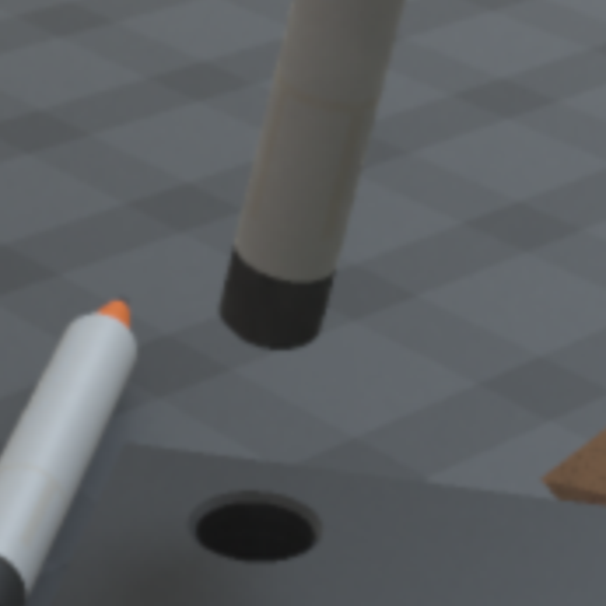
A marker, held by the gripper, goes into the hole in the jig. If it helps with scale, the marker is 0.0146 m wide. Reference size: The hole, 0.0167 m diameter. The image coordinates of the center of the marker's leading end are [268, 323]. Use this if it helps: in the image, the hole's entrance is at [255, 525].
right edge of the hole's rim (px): [315, 529]
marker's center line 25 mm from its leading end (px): [306, 171]
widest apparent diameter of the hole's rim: 119 px
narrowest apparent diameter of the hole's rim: 63 px
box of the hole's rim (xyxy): [195, 495, 315, 557]
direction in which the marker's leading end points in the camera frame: [-0.20, 0.90, 0.39]
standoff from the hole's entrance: 27.4 mm
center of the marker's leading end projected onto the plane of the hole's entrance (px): [258, 498]
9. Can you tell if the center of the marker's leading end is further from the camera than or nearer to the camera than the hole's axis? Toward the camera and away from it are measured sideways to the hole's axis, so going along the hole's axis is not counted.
further
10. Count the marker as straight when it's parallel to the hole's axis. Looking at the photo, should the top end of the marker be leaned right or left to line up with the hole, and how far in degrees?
Left, 9°
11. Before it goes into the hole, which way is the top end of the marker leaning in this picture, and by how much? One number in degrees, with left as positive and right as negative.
-9°
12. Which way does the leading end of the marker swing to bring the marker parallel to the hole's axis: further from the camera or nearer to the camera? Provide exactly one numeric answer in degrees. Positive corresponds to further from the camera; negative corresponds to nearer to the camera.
-7
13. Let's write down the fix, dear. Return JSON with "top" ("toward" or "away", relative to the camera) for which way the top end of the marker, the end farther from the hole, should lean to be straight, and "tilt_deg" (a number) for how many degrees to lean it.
{"top": "away", "tilt_deg": 7}
